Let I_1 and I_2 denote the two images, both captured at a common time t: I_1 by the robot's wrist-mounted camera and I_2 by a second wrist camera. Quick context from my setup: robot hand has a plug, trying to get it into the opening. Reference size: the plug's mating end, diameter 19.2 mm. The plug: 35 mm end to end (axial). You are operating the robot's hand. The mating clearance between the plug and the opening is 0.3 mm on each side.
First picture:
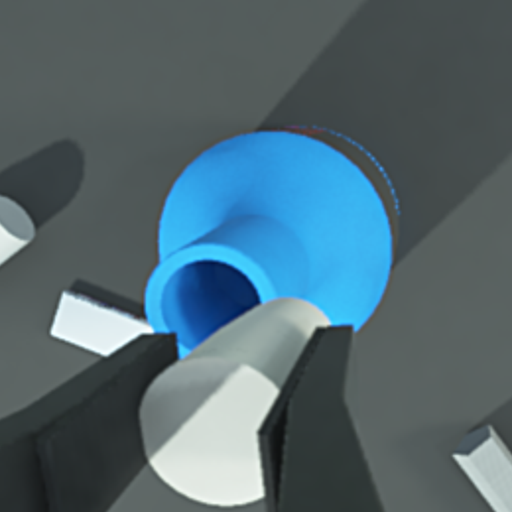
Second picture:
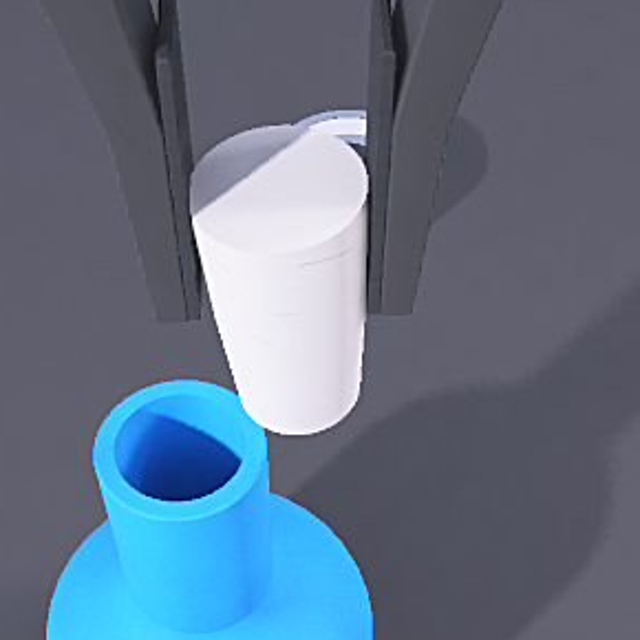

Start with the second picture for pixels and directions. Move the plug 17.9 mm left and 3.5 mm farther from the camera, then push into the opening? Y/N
No. Tilt the plug's rear end 3° right, pivoting on its tip. Then make that move, and slide it straight in.
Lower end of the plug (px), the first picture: [289, 343]
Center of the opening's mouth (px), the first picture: [211, 309]
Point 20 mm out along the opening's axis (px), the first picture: [176, 341]
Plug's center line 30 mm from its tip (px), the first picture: [231, 415]
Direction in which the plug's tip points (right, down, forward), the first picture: [0.06, -0.26, 0.96]
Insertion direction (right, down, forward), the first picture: [0.00, -0.26, 0.96]
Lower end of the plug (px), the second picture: [299, 385]
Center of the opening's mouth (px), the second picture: [179, 446]
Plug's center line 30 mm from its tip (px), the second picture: [280, 223]
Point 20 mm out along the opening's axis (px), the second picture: [165, 360]
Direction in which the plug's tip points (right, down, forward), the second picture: [0.08, 0.51, 0.86]
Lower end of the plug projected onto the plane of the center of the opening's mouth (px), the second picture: [300, 455]
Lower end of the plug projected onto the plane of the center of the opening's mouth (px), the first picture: [305, 316]
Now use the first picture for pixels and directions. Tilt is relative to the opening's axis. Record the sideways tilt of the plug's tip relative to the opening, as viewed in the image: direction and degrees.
Right, 3°
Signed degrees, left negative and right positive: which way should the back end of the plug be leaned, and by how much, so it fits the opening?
+3°
